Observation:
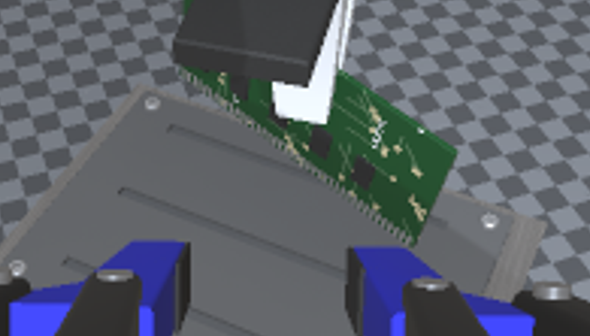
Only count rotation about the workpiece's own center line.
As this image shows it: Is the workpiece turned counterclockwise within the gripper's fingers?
No
